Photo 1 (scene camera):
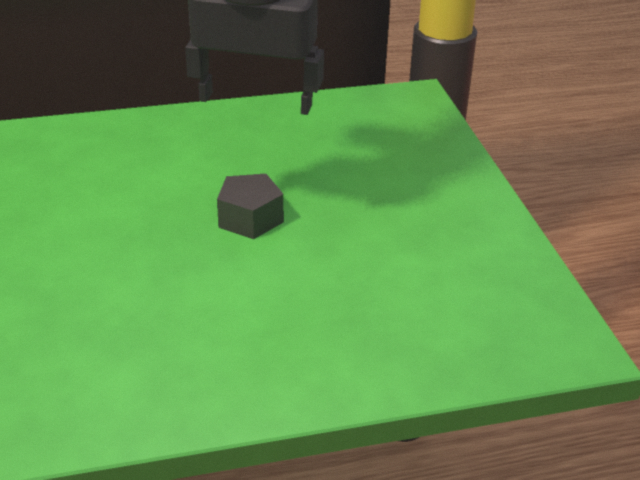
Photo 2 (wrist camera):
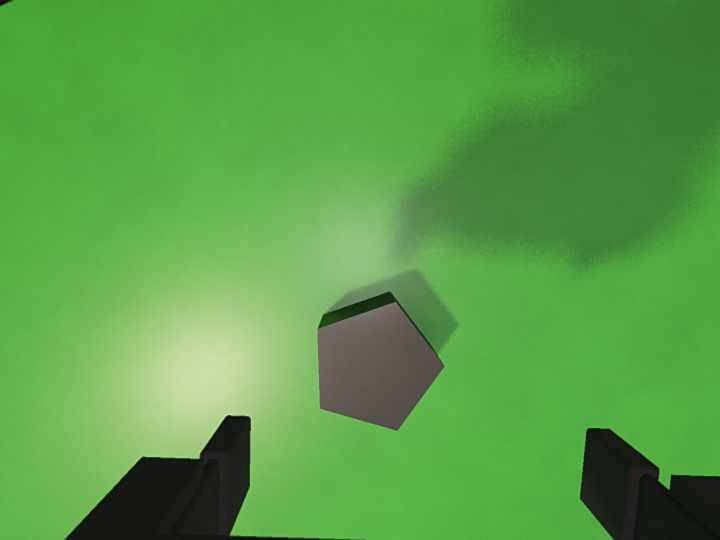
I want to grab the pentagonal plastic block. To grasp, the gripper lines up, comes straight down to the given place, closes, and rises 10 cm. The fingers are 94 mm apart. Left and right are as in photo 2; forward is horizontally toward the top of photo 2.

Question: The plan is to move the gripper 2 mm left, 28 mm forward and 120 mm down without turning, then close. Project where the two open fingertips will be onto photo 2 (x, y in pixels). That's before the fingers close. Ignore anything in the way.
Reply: [298, 291] and [466, 297]

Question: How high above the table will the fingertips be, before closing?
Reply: 16 mm

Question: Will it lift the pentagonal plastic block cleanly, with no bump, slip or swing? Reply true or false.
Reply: false

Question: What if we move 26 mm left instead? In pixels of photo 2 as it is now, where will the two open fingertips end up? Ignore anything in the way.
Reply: [158, 454] and [490, 465]

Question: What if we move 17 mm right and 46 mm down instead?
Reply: [324, 390] and [563, 398]

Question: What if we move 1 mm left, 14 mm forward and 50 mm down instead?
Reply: [278, 352] and [513, 360]

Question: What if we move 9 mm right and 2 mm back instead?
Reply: [283, 458] and [614, 469]
